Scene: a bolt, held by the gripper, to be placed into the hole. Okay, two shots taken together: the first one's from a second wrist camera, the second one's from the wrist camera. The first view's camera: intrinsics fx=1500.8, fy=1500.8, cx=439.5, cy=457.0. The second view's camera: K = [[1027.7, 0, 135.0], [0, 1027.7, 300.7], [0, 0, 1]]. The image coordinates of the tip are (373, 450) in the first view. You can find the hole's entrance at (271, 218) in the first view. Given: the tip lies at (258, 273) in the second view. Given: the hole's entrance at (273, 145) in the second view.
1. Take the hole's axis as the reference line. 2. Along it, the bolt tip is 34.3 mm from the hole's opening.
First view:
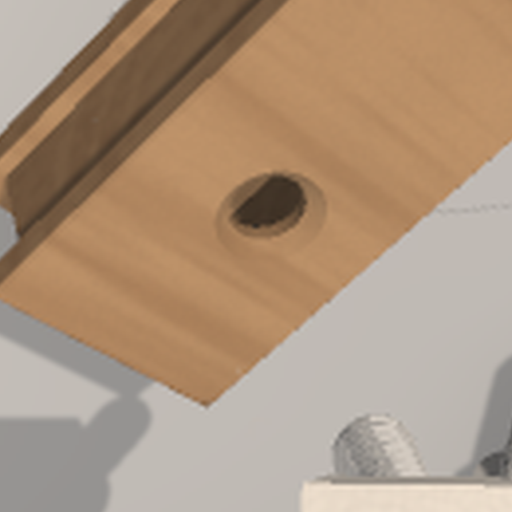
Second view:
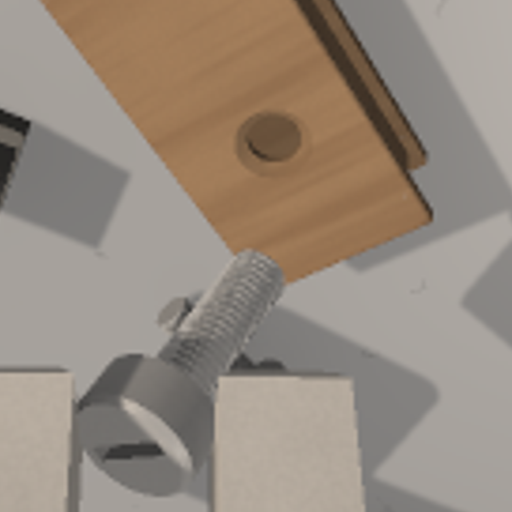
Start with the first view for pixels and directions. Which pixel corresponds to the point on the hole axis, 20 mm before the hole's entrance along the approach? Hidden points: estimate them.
(320, 347)

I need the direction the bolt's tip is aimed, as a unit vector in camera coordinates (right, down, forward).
[-0.20, -0.48, 0.86]

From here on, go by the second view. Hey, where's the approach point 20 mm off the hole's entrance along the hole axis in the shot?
(264, 218)

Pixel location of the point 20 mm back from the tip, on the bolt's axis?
(184, 373)

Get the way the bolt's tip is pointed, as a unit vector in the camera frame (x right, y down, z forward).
[0.50, -0.60, 0.62]

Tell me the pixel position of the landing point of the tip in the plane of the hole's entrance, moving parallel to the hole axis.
(275, 137)

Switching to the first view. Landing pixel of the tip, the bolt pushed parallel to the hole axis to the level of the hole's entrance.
(283, 215)

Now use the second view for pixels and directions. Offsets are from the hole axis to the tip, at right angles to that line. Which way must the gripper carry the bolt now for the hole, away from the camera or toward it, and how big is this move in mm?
Away from the camera, 1.3 mm.

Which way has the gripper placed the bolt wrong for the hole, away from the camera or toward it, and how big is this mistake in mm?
Toward the camera, 1.3 mm.

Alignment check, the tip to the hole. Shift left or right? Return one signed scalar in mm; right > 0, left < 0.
-0.1

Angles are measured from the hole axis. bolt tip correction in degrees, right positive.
-21

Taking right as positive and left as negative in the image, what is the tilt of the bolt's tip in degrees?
21°

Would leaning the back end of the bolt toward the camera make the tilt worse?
No

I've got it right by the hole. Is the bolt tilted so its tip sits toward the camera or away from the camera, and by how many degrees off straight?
Tip toward the camera, 4°

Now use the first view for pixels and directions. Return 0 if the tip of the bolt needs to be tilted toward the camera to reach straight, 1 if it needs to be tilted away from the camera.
0

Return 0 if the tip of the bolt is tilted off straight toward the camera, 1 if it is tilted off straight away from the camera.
1
